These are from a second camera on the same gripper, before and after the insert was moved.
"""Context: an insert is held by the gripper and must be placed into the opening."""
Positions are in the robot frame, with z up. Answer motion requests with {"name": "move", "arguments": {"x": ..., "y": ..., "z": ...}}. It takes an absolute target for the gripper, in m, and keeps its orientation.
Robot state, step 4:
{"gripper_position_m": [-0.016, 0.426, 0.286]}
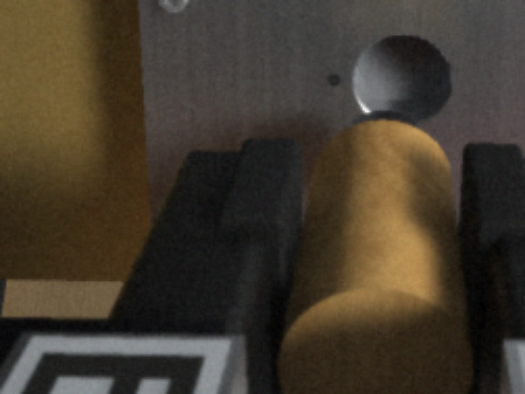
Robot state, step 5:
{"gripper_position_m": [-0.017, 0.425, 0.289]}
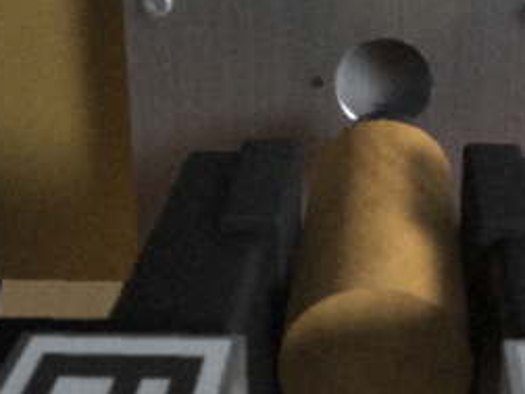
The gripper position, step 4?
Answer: [-0.016, 0.426, 0.286]
